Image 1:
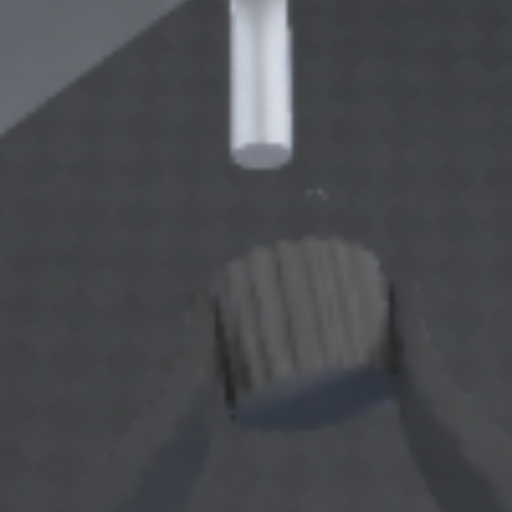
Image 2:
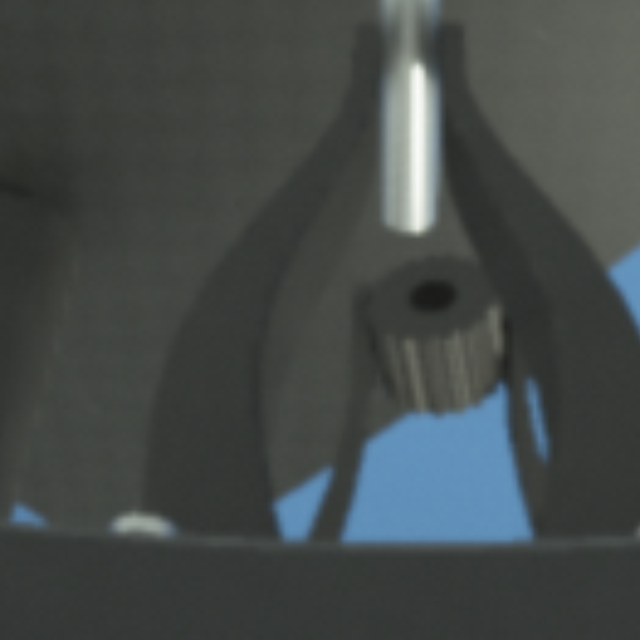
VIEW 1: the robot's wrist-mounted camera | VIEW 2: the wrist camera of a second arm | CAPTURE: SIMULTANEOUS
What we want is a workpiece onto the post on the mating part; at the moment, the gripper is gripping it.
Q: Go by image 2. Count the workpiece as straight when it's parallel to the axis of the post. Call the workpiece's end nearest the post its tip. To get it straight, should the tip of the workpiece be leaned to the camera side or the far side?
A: Lean it 4° to the camera side.

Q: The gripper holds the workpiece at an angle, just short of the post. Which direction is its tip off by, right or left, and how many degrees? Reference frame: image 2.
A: Left, 8 degrees

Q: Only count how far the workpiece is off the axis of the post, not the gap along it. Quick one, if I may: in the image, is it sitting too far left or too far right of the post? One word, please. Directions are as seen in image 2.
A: right

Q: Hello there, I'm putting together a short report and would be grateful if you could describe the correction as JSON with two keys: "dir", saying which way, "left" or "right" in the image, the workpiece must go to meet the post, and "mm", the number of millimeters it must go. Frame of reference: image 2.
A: {"dir": "left", "mm": 3.8}
